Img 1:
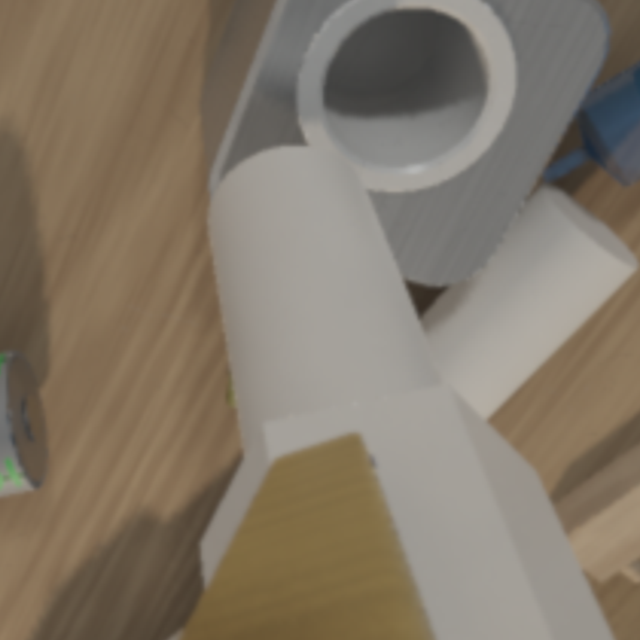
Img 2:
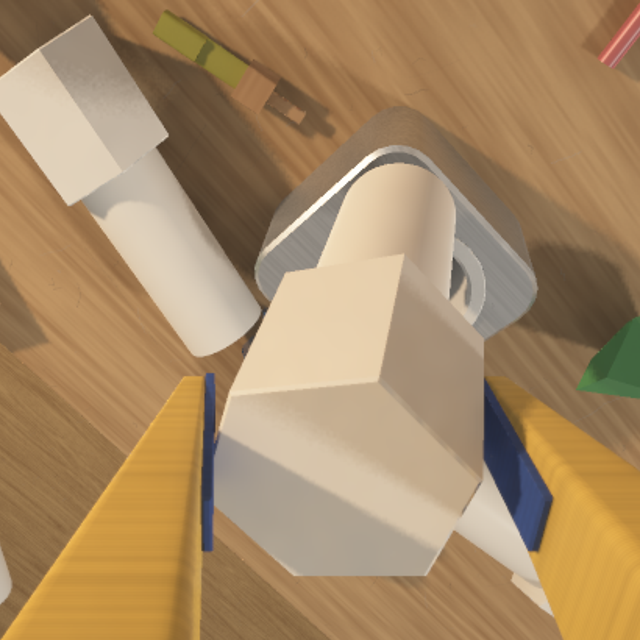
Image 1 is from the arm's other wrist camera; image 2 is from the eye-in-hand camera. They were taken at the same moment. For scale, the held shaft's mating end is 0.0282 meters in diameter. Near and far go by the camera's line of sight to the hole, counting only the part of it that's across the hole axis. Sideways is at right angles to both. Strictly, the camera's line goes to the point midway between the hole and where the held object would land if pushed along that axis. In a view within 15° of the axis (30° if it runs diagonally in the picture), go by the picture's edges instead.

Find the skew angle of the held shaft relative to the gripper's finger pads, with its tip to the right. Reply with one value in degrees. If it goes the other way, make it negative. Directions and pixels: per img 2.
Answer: 16
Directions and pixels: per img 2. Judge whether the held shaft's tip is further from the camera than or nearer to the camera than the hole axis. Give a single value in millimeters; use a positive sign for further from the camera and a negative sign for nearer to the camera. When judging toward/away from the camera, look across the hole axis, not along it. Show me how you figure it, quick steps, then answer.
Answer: Img 2: tip at (397, 218), hole at (411, 293)
Img 1: tip at (289, 216), hole at (408, 93)
Let g be the gap along the axis, d the offset away from img 2's camera, and s the offset to the right in img 2
s ≈ -3.9 mm
In img 2 it looks -18.9 mm out along the axis: 0.47 g + 0.88 d + 0.02 s = -18.9
In img 1 it looks -28.2 mm across the axis (right is positive): 1.0 d + 0.06 s = -28.2
Solving: g = 12.3 mm, d = -28.0 mm
Final answer: -28.0
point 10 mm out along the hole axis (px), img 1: (421, 116)
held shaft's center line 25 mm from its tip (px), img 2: (386, 261)
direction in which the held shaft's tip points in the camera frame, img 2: [0.27, -0.55, 0.79]
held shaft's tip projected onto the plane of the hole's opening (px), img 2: (397, 199)
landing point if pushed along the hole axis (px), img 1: (280, 182)
